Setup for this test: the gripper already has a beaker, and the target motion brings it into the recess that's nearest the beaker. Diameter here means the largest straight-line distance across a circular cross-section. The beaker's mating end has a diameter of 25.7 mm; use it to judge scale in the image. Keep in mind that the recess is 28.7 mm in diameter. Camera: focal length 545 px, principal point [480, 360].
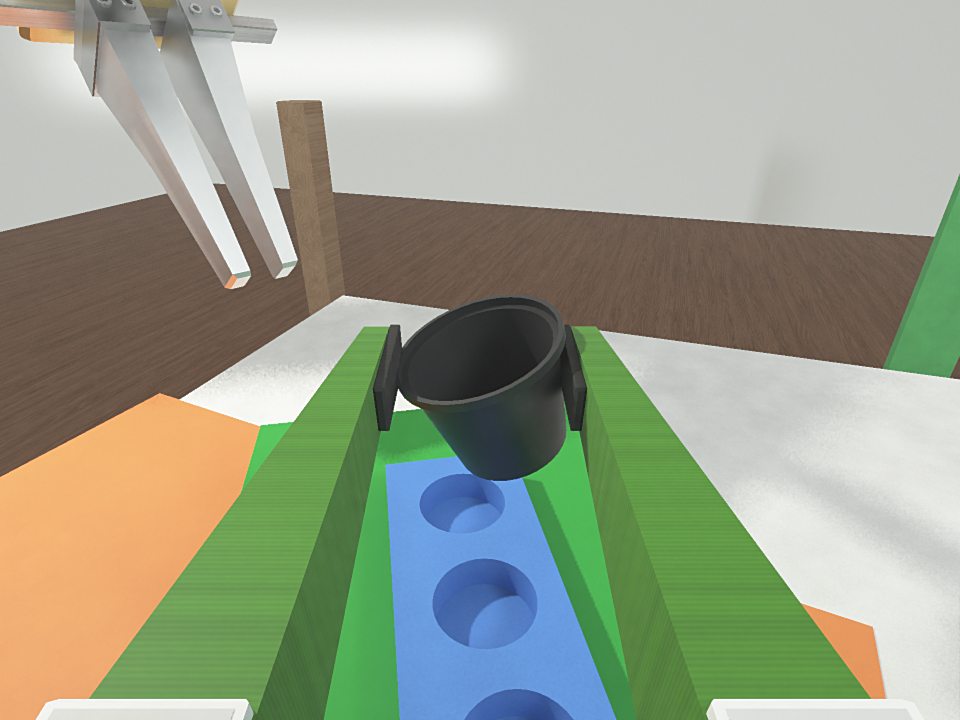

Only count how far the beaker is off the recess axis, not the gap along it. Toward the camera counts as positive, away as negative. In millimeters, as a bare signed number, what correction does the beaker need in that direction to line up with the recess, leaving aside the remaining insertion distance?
2.7

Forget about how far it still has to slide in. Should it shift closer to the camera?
Yes

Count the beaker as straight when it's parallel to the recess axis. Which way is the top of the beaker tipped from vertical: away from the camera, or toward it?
toward

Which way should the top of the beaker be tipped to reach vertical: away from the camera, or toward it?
away

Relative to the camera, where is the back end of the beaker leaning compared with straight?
Toward the camera

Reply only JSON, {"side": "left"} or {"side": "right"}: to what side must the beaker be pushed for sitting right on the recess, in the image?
{"side": "left"}

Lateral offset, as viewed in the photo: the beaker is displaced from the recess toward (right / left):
Right

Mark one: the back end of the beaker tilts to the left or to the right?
left

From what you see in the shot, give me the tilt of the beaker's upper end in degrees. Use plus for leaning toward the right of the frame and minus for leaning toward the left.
-17°
